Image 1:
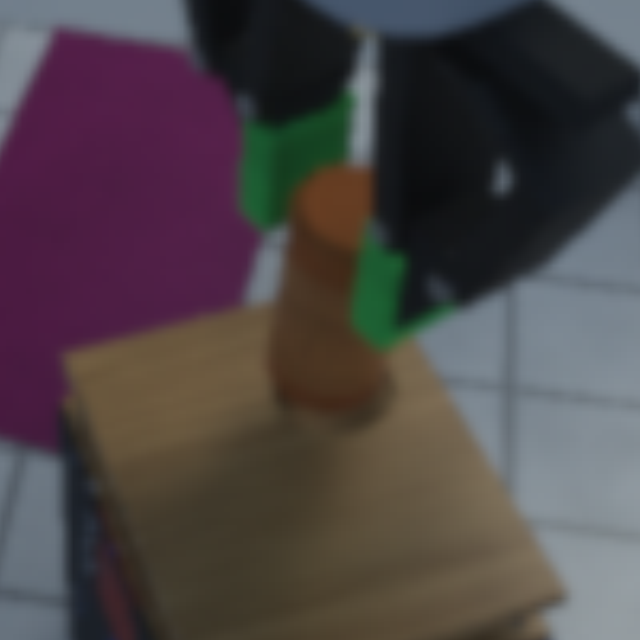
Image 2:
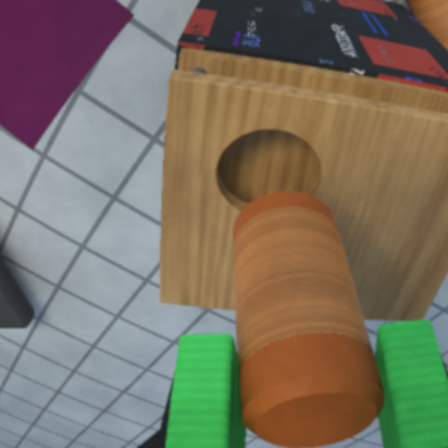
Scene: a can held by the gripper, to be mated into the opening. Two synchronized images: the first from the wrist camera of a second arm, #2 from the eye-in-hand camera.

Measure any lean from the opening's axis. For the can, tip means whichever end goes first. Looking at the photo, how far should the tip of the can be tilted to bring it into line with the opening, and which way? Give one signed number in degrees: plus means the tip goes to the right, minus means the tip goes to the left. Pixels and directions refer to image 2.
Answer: 3°
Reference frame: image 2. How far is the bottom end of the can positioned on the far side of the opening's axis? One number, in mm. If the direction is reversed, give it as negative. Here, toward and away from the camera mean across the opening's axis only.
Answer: 6
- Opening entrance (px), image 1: (333, 384)
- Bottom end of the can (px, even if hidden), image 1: (324, 368)
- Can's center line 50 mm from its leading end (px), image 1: (359, 209)
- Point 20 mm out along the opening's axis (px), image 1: (343, 325)
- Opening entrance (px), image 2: (268, 175)
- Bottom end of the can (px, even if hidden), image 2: (284, 227)
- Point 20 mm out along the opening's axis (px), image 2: (270, 227)
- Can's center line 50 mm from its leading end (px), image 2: (315, 418)
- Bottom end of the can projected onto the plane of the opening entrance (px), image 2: (281, 195)
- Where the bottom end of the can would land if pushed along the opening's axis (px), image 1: (317, 406)
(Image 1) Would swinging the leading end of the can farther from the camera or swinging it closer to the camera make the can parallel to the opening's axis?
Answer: Closer
